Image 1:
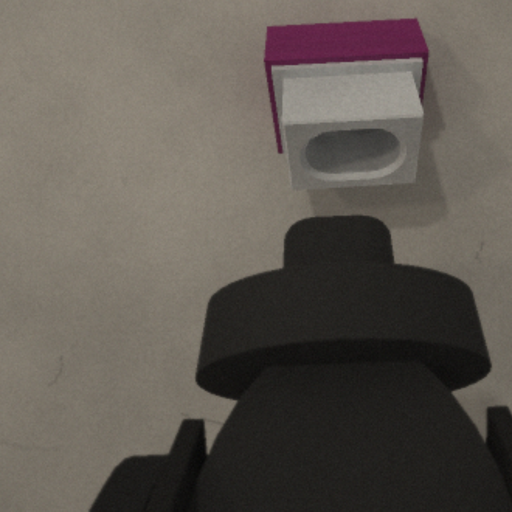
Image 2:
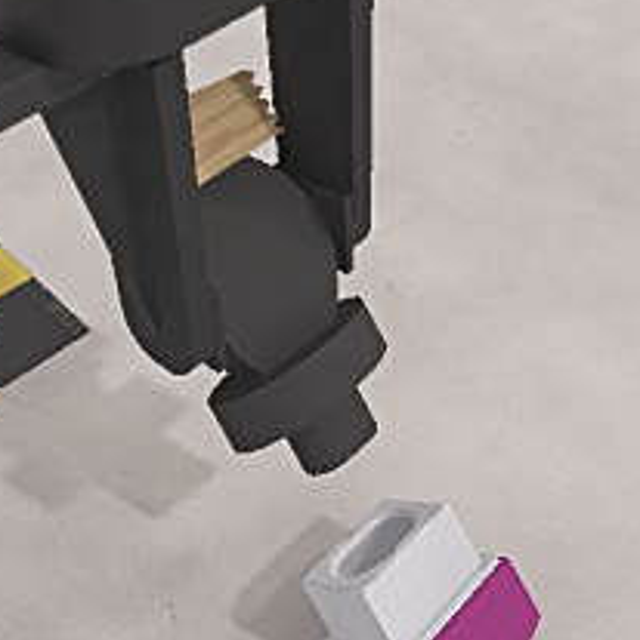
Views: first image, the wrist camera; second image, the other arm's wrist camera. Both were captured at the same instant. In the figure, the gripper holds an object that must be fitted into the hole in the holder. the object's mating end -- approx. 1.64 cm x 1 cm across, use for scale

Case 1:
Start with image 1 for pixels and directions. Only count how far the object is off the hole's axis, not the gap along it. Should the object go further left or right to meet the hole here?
right
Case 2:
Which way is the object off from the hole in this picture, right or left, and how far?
Left, 3.9 mm
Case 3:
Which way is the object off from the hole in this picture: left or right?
left
